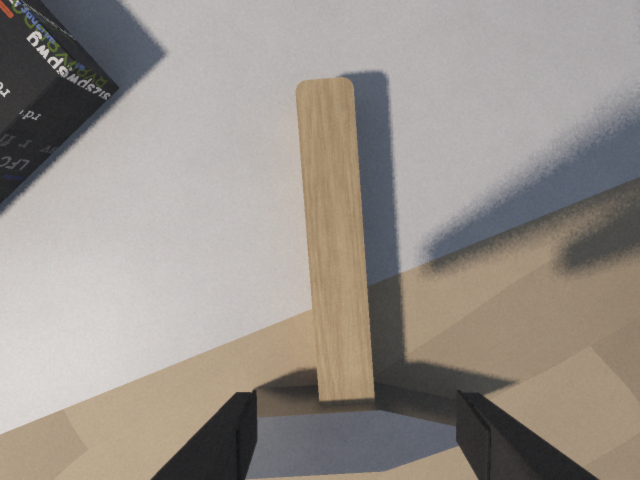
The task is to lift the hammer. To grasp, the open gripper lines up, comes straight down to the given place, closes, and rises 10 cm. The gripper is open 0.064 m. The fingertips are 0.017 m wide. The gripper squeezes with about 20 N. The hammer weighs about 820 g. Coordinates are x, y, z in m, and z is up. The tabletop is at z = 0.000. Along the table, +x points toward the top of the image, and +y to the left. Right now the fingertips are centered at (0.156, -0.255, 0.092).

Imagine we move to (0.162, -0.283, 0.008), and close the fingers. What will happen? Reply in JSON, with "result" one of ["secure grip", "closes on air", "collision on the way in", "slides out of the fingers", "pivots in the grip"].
{"result": "collision on the way in"}
